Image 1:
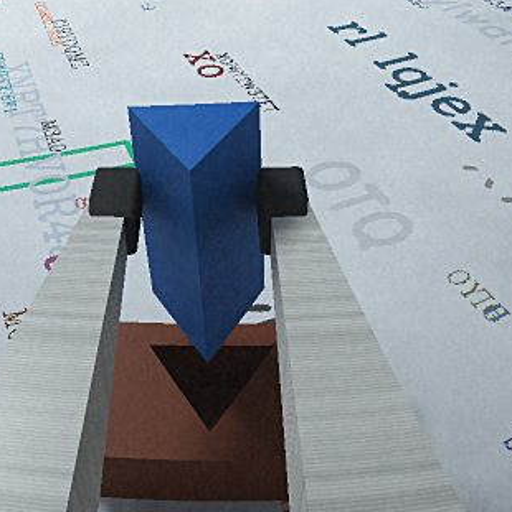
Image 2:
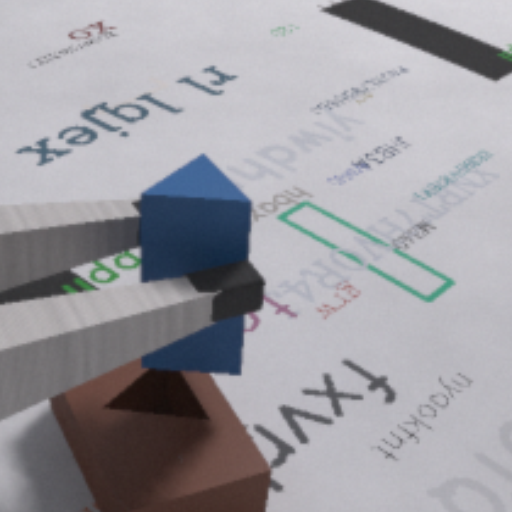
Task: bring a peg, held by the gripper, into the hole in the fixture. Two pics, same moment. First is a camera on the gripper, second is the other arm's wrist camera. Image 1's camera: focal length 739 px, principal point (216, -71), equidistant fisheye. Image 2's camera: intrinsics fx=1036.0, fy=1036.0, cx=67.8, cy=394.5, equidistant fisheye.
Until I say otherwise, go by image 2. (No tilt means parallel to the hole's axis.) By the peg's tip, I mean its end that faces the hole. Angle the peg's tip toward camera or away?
away

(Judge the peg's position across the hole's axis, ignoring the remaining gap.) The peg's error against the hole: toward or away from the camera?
Away

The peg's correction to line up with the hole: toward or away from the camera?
Toward

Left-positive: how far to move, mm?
8 mm

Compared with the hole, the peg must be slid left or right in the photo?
Left
